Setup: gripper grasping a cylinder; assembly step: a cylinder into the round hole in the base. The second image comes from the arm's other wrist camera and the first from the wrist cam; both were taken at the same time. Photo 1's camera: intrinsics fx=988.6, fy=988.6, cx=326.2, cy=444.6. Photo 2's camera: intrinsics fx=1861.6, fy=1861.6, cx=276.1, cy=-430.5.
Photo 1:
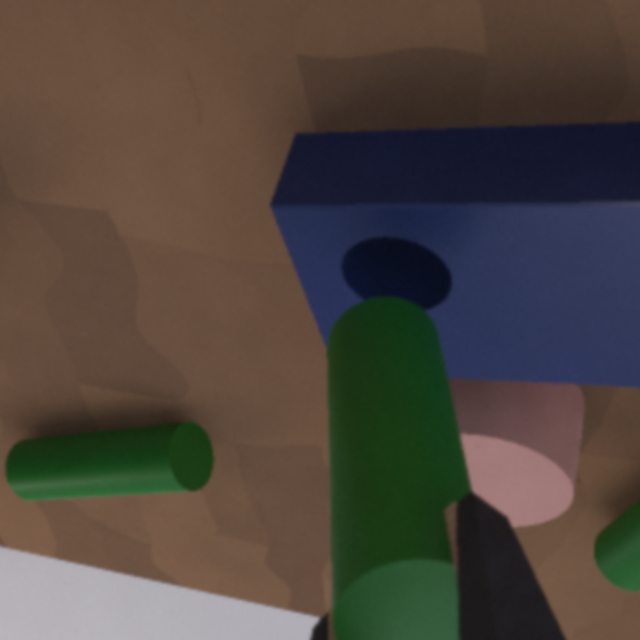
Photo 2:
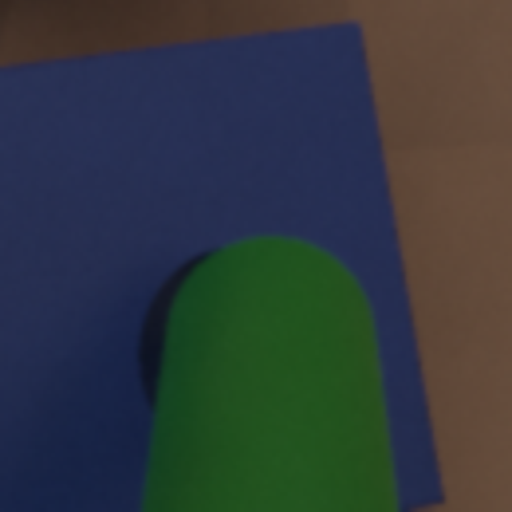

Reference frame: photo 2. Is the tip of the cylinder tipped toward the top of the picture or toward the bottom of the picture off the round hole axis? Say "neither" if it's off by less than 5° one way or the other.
up

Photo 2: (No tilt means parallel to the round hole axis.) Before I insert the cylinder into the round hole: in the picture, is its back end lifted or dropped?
Dropped

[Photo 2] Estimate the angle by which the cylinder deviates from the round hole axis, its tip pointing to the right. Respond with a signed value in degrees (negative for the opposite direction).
15

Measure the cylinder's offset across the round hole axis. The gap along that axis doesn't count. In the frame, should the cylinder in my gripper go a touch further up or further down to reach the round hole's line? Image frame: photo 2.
down

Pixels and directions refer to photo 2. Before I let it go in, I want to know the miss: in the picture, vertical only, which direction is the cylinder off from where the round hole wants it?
Up
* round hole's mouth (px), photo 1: x=396, y=276
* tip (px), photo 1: x=383, y=348
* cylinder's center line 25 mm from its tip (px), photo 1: x=392, y=424
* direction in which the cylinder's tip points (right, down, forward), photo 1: [-0.01, -0.57, 0.82]
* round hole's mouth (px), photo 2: x=237, y=353
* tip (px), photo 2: x=271, y=340
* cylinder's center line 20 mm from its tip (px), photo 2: x=270, y=435
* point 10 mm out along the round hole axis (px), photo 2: x=262, y=351
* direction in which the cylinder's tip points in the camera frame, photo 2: [0.00, 0.00, 1.00]
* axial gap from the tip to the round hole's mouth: 16 mm
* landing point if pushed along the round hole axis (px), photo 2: x=229, y=345
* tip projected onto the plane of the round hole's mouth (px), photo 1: x=400, y=279
